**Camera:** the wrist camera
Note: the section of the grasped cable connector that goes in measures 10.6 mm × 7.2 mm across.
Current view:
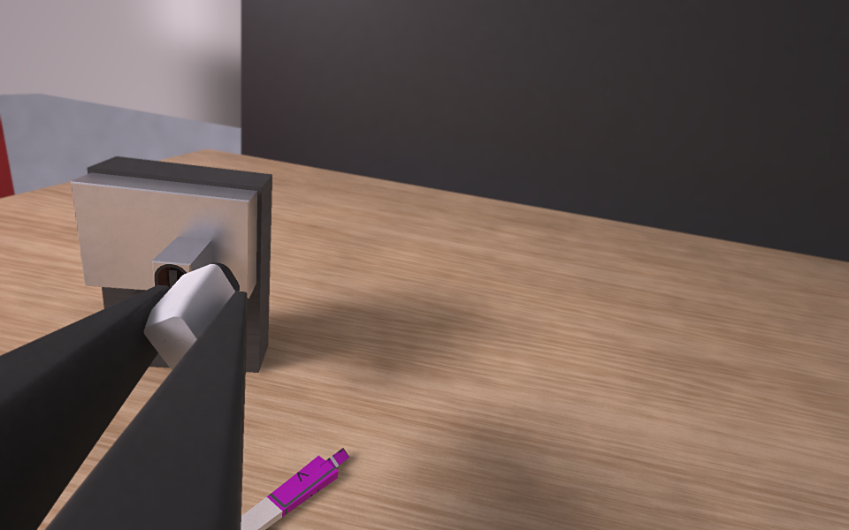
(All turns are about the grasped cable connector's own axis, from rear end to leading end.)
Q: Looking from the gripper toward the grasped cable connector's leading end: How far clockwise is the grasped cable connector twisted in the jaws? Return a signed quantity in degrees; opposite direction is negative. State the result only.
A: -29
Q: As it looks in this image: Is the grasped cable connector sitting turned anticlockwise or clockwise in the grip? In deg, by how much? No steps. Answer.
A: 29° anticlockwise
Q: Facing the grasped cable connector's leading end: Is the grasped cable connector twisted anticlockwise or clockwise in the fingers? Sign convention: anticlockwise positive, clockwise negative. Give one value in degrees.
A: -29
